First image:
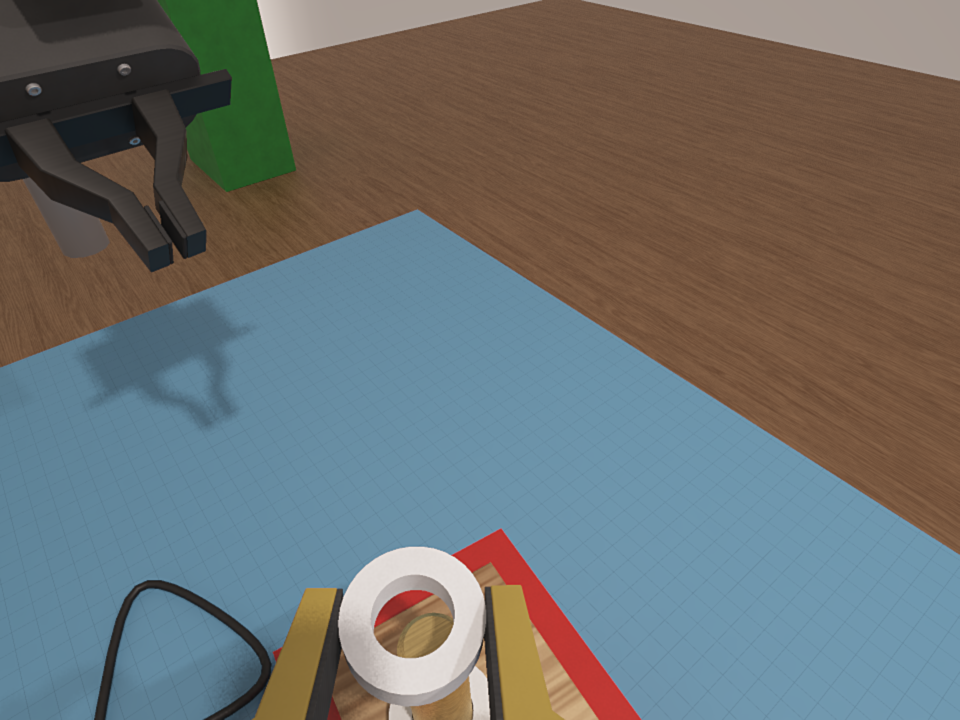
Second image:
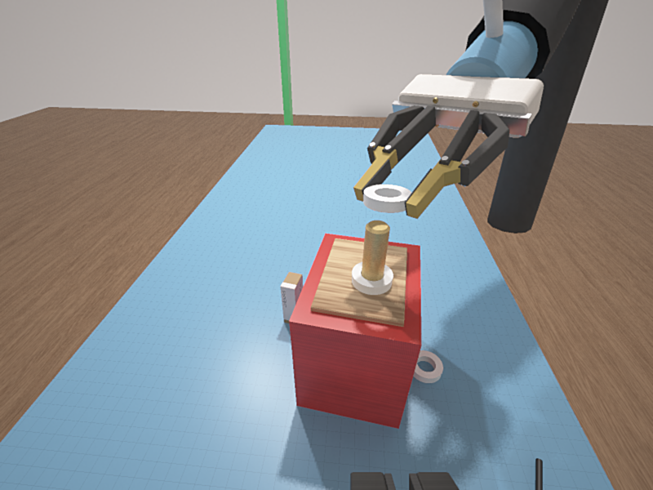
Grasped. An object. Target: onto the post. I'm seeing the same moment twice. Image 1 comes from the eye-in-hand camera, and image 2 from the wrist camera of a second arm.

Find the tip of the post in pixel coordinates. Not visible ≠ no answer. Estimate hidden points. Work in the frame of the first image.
(431, 642)
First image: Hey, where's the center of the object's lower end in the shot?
(414, 628)
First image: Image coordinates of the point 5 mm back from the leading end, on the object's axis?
(413, 620)
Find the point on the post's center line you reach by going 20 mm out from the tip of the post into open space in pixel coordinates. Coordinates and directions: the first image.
(424, 606)
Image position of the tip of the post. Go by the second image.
(378, 225)
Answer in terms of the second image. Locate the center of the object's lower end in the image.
(386, 203)
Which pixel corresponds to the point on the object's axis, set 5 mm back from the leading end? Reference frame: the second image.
(387, 197)
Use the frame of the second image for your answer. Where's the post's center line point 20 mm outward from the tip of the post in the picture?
(380, 201)
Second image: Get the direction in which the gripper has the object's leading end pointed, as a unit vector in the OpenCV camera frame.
[-0.01, 0.87, 0.49]
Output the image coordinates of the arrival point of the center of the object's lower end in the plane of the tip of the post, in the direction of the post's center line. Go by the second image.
(384, 224)
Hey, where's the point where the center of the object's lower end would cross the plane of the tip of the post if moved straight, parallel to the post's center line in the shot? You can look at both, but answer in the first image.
(420, 660)
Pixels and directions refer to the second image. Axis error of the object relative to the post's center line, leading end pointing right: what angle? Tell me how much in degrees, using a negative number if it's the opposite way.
1.3
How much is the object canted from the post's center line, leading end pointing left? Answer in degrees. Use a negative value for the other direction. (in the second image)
-1.3
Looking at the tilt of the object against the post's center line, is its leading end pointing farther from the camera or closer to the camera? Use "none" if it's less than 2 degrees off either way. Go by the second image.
closer
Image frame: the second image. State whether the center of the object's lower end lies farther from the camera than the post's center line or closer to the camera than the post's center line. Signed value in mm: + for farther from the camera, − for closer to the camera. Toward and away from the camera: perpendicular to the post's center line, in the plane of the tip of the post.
2.5
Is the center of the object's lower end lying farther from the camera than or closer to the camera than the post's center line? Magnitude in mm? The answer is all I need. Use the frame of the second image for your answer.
farther, 2.5 mm
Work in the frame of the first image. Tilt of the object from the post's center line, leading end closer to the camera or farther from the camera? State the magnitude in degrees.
farther, 5.3 degrees
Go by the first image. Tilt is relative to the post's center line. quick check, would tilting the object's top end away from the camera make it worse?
no
